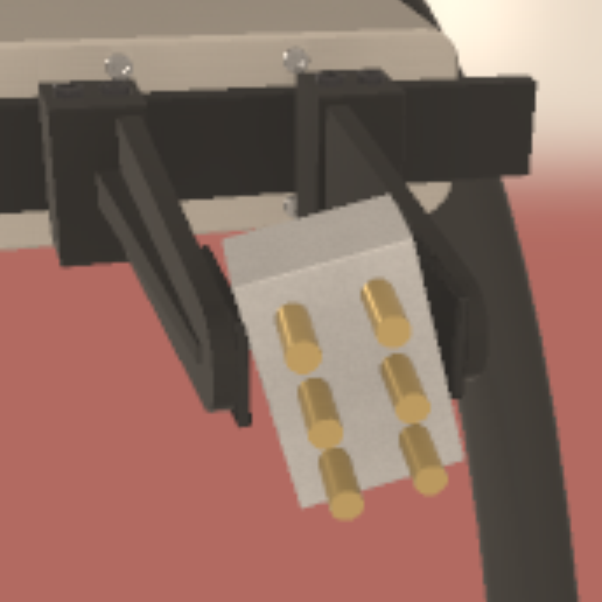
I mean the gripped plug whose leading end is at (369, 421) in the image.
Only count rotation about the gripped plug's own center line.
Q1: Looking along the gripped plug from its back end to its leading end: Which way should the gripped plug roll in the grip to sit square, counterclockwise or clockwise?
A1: Counterclockwise
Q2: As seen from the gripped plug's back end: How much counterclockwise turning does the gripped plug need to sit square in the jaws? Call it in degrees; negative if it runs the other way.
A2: 14
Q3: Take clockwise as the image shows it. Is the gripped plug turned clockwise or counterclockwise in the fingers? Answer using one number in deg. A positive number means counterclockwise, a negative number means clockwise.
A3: 14
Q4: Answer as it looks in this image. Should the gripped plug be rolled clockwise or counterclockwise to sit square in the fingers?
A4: Clockwise
